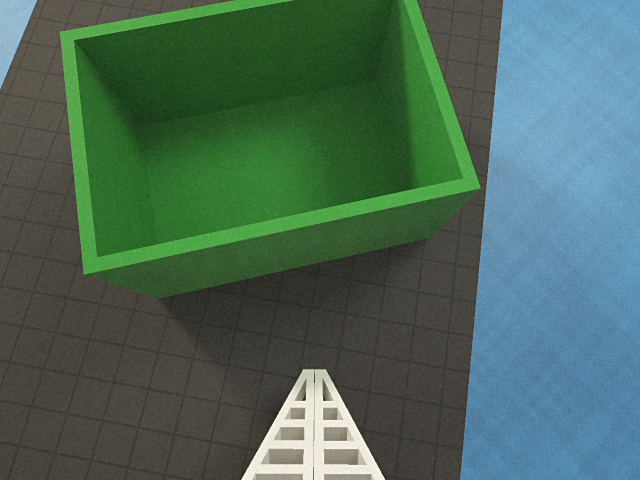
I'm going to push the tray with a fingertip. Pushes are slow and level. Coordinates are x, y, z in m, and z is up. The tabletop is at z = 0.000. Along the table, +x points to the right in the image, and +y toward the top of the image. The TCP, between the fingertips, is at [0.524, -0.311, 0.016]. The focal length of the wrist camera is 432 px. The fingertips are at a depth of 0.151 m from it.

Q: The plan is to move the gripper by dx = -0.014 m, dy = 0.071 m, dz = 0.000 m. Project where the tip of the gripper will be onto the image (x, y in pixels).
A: [279, 184]

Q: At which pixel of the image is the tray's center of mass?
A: [272, 155]

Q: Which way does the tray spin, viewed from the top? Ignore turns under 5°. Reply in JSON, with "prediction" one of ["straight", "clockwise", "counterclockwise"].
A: {"prediction": "straight"}

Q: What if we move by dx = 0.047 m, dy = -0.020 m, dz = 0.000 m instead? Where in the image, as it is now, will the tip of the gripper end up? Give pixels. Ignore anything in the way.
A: [451, 436]

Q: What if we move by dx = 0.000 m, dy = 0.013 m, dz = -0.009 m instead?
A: [314, 338]
